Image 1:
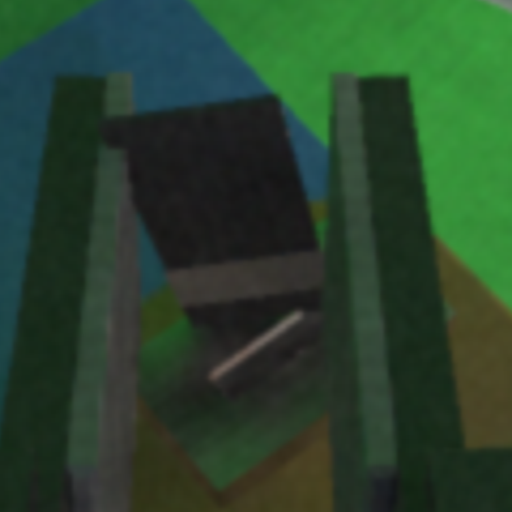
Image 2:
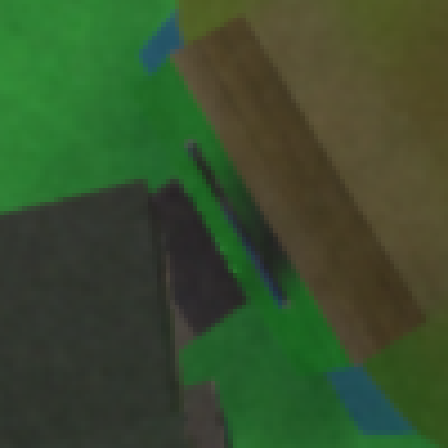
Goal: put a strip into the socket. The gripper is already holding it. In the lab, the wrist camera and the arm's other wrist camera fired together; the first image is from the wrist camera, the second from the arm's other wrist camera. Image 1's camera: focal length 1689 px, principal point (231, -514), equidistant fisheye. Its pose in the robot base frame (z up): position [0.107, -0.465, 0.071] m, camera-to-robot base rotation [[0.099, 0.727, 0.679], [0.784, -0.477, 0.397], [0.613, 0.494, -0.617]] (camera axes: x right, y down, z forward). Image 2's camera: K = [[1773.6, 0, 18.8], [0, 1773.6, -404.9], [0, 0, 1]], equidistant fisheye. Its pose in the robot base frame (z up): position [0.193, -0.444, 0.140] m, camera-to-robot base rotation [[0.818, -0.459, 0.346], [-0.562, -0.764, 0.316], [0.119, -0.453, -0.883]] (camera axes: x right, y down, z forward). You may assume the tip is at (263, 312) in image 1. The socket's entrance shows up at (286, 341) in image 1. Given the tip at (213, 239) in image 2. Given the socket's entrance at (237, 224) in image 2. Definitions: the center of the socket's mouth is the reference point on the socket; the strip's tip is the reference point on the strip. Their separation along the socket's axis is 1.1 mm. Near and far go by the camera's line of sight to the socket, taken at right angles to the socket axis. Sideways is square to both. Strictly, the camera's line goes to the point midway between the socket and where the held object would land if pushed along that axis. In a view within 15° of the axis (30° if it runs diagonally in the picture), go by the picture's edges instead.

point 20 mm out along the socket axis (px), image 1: (287, 221)
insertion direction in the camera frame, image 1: [0.03, 0.77, 0.64]
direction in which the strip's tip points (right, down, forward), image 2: [0.82, -0.50, 0.27]
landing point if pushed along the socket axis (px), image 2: (228, 230)
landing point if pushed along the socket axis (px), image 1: (263, 318)

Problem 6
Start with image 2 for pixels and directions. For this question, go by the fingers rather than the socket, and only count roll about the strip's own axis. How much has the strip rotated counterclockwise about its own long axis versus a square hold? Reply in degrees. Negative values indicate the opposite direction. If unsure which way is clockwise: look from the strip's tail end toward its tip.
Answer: 4.8

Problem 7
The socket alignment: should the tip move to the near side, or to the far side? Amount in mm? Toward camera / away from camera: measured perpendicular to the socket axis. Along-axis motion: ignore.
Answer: 2.4 mm to the near side

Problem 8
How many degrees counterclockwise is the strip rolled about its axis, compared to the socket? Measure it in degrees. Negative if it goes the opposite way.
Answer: -32.9

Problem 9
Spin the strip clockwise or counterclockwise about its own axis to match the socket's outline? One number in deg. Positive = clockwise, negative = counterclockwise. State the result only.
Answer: -32.9

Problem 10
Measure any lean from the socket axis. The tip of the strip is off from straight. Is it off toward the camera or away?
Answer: toward

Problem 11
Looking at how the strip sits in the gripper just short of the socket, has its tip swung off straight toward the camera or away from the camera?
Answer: Its tip has swung 5.0° toward the camera.

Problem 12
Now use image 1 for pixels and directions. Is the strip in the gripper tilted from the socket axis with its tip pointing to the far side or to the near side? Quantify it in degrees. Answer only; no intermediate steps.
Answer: 0.4° to the near side

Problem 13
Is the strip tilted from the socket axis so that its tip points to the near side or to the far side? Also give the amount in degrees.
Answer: 0.4° to the near side
